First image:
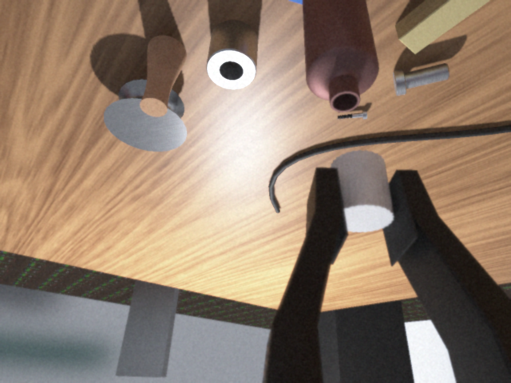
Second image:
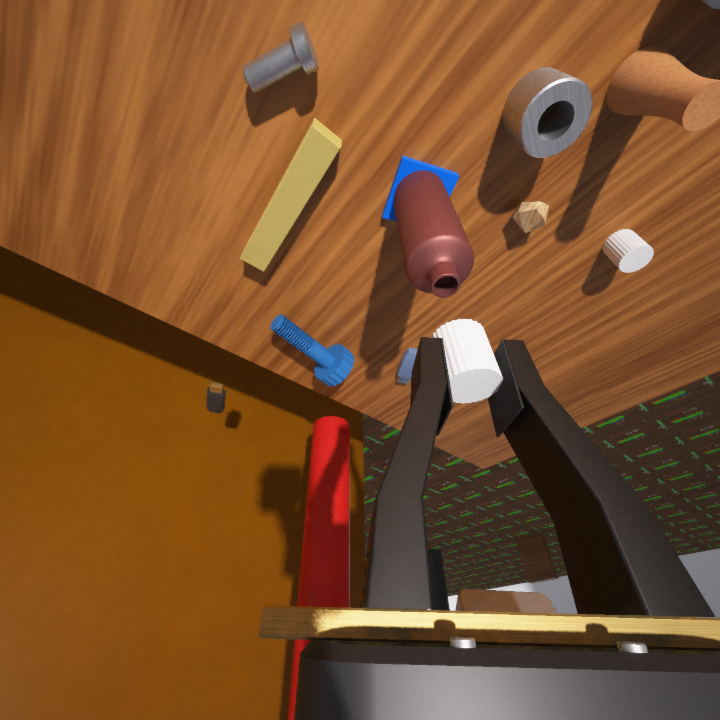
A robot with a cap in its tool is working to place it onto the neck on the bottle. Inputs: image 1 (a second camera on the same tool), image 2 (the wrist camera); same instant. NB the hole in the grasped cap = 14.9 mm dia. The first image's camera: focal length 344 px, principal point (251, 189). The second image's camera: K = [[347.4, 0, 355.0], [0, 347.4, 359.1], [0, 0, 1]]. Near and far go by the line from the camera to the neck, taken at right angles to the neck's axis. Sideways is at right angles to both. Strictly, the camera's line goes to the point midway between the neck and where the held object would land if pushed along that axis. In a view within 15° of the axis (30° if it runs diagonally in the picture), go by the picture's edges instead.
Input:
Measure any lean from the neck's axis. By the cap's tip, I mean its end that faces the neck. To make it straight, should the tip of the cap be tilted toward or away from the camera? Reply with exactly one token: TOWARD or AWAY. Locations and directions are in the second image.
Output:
AWAY
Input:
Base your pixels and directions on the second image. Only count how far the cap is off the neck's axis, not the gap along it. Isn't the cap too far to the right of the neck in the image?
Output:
No
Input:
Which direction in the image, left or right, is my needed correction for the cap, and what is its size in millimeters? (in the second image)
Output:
Right, 1.5 mm
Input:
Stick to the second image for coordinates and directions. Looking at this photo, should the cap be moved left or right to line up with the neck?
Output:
It should be moved right.
